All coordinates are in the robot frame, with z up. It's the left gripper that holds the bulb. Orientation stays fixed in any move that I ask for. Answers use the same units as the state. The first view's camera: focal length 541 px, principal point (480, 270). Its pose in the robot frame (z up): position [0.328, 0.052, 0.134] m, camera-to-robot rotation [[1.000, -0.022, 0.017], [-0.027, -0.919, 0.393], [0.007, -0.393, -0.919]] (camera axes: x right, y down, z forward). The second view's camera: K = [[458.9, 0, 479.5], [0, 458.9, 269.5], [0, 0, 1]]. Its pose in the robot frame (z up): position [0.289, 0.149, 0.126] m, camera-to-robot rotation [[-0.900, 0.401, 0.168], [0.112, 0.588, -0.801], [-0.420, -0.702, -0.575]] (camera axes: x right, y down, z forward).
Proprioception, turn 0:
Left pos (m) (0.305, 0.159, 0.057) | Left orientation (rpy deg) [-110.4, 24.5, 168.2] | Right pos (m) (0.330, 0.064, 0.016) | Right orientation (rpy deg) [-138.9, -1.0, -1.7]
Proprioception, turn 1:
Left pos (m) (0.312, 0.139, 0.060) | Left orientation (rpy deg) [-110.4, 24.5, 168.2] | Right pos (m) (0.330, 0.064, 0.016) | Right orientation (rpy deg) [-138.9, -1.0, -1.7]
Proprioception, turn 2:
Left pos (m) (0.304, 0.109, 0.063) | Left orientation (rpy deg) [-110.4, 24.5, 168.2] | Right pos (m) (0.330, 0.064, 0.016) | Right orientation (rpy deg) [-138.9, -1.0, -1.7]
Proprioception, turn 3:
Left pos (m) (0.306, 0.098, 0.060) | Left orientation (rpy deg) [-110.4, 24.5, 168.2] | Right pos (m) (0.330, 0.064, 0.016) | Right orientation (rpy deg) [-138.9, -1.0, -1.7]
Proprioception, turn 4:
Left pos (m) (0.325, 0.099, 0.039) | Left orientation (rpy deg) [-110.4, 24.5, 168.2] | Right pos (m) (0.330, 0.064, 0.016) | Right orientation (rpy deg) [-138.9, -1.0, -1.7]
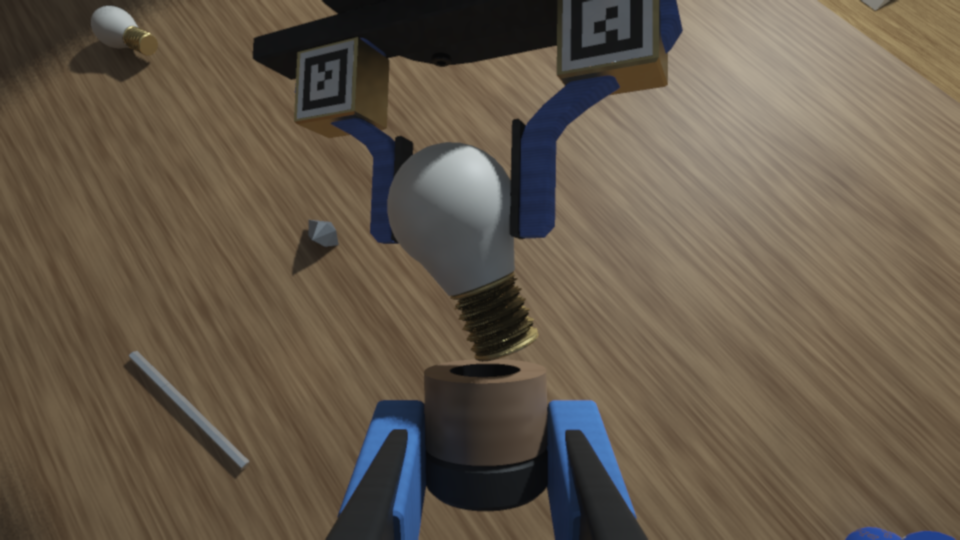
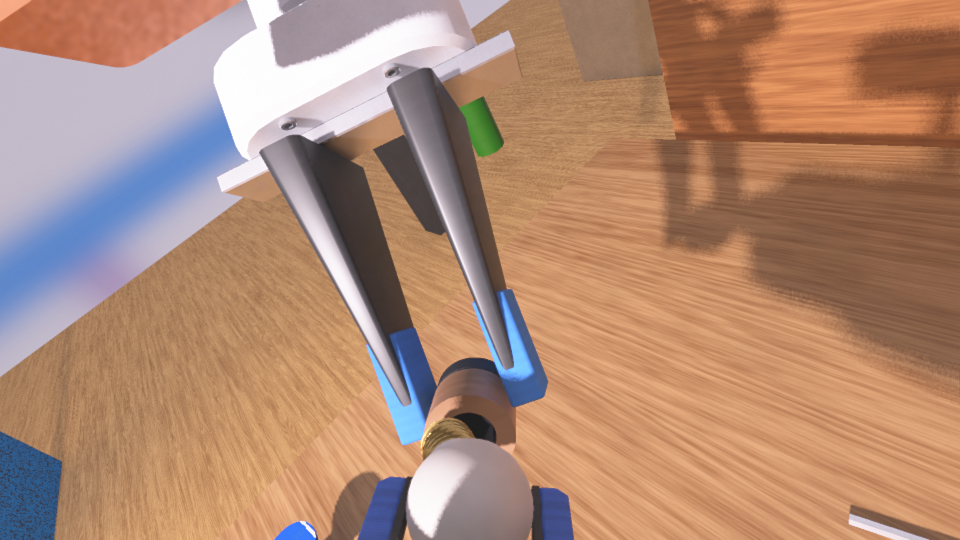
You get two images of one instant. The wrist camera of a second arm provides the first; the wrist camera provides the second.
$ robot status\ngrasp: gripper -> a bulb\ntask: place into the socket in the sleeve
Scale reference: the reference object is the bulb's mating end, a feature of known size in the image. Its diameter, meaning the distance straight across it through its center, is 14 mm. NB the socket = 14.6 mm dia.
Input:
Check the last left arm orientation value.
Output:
[-110.4, 24.5, 168.2]
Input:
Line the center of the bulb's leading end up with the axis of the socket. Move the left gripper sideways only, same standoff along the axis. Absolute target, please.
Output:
(0.321, 0.100, 0.036)
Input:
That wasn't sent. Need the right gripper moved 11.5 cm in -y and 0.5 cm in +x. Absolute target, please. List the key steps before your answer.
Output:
Now at (0.330, 0.064, 0.016)
Move by (0.005, -0.115, 0.000)
x: 0.330 + 0.005 = 0.335
y: 0.064 - 0.115 = -0.051
z: 0.016 + 0.000 = 0.016
So: (0.335, -0.051, 0.016)
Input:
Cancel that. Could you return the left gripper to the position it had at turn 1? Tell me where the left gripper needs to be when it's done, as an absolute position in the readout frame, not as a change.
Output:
(0.312, 0.139, 0.060)
